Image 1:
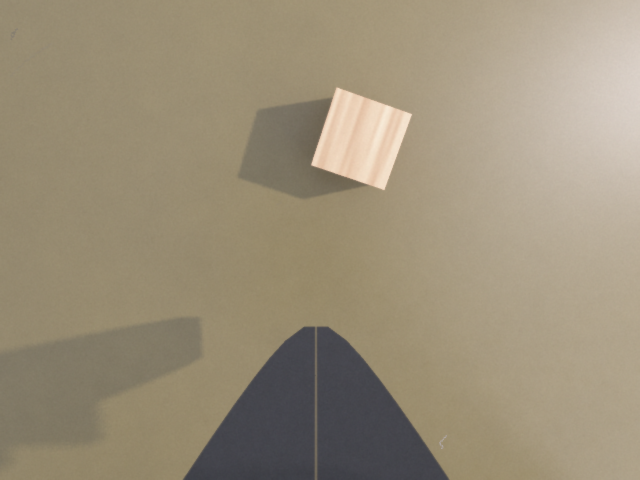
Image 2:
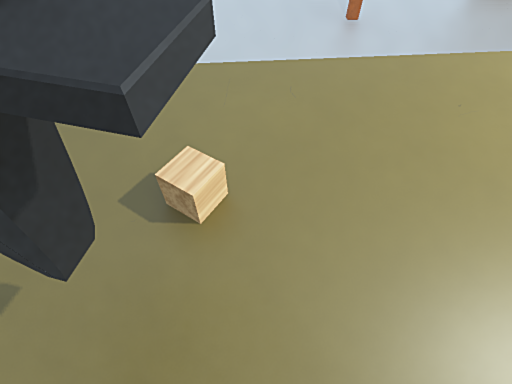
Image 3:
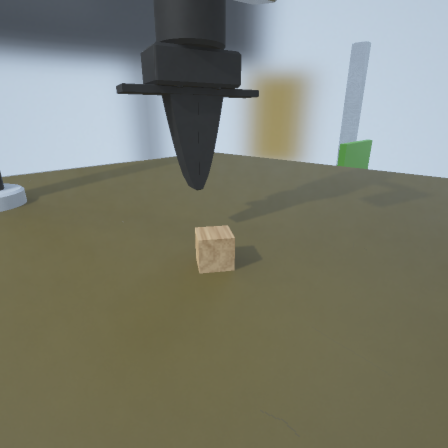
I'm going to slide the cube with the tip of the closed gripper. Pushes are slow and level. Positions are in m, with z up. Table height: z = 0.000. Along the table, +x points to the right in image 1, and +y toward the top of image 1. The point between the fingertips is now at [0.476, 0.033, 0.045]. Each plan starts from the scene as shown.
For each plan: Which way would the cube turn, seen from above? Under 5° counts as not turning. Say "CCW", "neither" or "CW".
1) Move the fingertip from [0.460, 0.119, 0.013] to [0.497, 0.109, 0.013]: CW
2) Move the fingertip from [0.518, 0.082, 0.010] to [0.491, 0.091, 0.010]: CW
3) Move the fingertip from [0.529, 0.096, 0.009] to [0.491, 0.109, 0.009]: CCW
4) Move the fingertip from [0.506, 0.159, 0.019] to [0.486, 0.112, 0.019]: CCW
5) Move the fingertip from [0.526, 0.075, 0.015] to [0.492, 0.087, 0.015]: CW
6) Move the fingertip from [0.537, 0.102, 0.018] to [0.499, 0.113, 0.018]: CCW
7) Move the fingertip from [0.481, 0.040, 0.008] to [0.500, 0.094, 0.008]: CCW
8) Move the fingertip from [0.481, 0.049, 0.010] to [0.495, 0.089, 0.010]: CCW
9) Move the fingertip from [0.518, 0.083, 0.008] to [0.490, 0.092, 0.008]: CW
